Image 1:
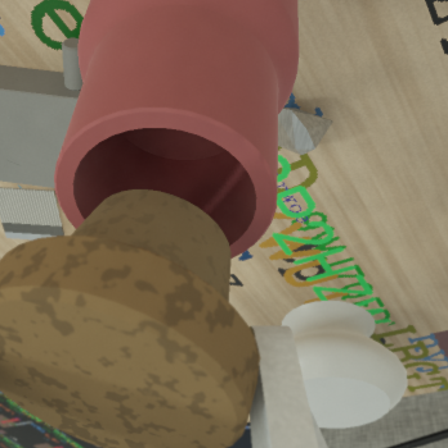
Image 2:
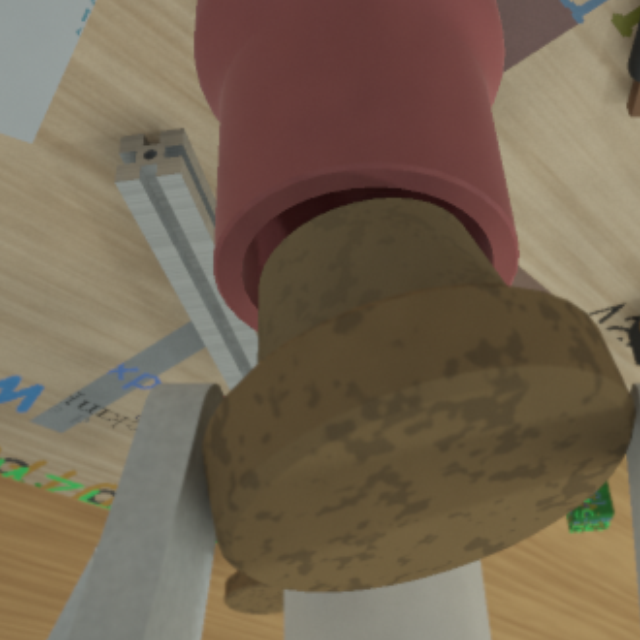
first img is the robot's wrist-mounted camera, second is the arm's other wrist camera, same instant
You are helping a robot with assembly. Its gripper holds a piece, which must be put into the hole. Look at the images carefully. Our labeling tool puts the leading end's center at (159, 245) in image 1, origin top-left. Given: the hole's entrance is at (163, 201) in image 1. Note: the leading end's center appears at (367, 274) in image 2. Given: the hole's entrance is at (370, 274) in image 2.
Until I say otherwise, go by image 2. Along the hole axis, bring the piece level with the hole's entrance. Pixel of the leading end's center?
(365, 244)

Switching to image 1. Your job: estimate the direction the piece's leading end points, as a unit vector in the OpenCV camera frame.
[0.31, -0.74, 0.60]

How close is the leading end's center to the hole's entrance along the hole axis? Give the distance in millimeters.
4 mm

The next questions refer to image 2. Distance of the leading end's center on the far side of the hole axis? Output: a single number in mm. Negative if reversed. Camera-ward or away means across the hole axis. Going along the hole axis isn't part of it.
-5

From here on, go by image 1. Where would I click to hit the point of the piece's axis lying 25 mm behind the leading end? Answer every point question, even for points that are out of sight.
(98, 388)

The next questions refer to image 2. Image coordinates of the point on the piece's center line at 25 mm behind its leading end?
(439, 498)

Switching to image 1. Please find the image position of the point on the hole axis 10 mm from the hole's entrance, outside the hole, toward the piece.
(154, 254)

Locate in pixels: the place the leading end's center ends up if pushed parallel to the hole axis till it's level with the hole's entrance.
(163, 225)

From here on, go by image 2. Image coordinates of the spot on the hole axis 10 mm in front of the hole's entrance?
(376, 352)

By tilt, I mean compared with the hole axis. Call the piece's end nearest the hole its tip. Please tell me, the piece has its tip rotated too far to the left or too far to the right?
Too far to the left.
